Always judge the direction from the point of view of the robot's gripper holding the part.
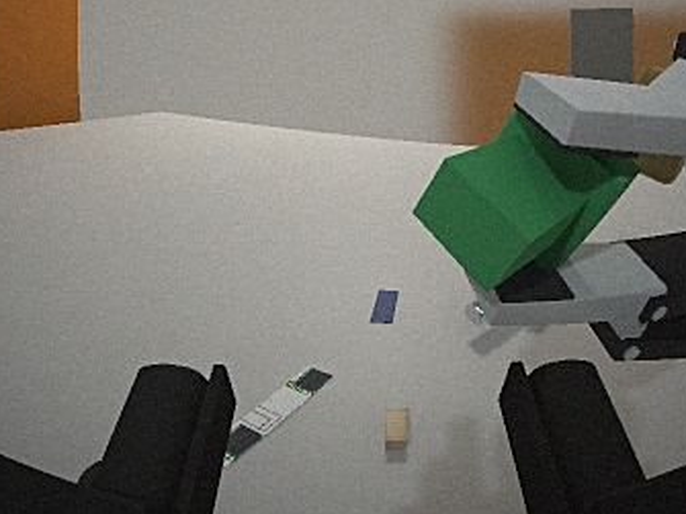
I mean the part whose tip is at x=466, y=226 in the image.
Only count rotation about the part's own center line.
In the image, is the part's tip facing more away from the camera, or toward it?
toward
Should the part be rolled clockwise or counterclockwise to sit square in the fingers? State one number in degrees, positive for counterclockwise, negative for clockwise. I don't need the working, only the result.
-15.9
